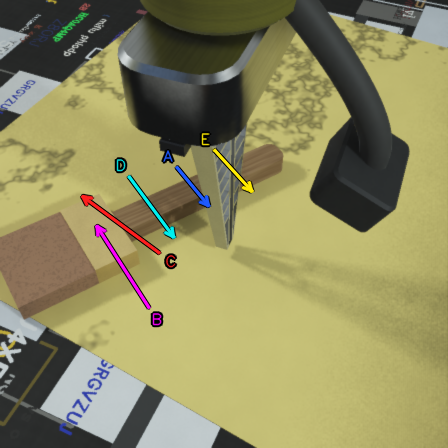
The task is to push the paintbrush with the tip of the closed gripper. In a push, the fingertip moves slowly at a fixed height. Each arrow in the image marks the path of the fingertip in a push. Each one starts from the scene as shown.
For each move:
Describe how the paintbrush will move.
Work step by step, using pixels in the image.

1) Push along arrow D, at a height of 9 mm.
Center of mass: (120, 227)
Path: (129, 176) to (173, 236)
Looking along the push, its line passes 22 mm left of the center of mass.
Pushing on the left turns it clockwise.
Answer: It slides, and turns clockwise by about 30° (seen from above).

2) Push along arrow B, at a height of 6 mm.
Center of mass: (120, 227)
Path: (148, 307) to (96, 226)
Looking along the push, its line passes 12 mm left of the center of mass.
Pushing on the left turns it clockwise.
Answer: It slides, and turns clockwise by about 20° (seen from above).
